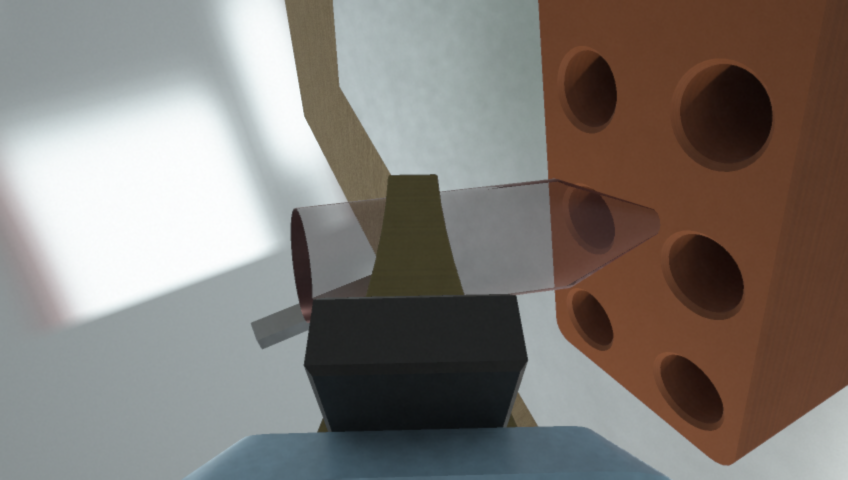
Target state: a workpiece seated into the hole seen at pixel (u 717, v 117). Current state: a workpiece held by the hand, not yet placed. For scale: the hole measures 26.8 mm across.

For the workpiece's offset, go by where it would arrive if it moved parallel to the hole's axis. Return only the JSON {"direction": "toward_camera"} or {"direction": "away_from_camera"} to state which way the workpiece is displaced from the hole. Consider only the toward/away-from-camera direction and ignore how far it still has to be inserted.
{"direction": "toward_camera"}

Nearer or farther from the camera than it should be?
nearer

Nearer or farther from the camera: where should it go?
farther

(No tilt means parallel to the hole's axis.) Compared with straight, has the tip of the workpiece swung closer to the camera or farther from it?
closer

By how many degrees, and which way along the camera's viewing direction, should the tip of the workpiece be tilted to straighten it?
11° away from the camera

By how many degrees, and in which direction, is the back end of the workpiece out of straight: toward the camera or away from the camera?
11°, away from the camera

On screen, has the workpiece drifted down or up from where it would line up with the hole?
Down

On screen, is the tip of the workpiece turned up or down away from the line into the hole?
down

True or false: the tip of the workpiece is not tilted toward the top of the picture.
True

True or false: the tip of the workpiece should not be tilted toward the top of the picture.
False
